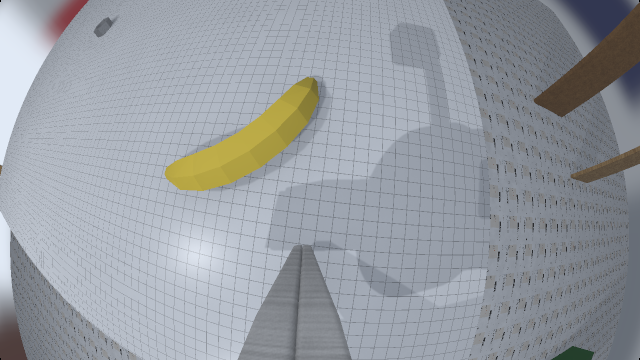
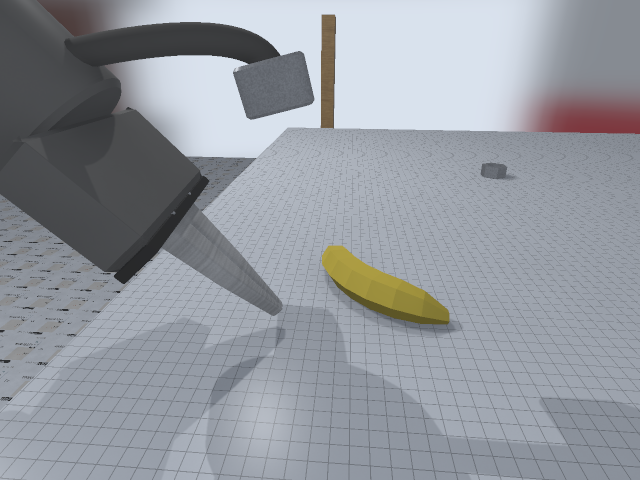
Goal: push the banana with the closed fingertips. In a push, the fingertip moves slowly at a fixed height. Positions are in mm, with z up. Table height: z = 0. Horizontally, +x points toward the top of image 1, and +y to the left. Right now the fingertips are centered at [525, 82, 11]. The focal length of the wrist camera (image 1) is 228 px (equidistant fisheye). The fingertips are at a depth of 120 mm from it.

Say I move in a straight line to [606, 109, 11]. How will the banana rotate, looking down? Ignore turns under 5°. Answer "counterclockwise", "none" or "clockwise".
counterclockwise
